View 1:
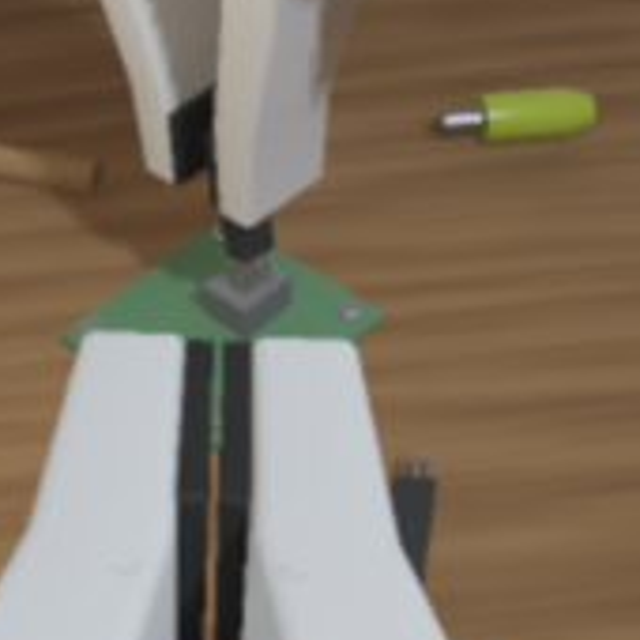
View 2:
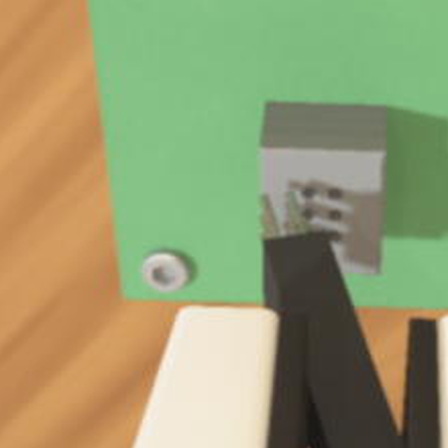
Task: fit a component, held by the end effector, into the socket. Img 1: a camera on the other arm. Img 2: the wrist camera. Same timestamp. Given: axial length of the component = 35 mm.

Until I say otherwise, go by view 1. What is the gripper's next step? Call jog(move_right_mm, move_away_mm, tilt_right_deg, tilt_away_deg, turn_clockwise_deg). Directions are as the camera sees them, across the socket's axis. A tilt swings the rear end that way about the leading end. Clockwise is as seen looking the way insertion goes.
jog(-1.8, 4.3, 5, -18, 0)
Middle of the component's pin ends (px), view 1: (256, 283)
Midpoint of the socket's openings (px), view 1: (247, 278)
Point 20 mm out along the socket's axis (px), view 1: (243, 209)
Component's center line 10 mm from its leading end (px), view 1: (249, 241)
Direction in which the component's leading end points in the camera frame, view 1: [0.14, 0.83, 0.54]
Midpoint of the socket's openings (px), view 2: (321, 216)
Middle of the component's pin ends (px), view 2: (276, 215)
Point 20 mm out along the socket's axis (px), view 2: (313, 342)
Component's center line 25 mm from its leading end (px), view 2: (340, 406)
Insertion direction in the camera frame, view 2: [0.01, -0.68, 0.73]
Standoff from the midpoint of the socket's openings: 2.6 mm
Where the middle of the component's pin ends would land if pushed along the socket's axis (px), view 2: (278, 200)
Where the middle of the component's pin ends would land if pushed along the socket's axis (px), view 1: (256, 292)
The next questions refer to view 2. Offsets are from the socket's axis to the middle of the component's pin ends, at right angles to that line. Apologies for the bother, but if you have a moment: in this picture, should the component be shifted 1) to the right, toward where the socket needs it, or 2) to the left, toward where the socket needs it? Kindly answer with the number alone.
1
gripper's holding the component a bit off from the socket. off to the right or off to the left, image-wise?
to the left
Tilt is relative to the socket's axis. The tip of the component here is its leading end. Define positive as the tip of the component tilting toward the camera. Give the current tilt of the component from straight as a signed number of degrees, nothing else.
8
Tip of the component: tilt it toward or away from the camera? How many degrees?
Away, 8°
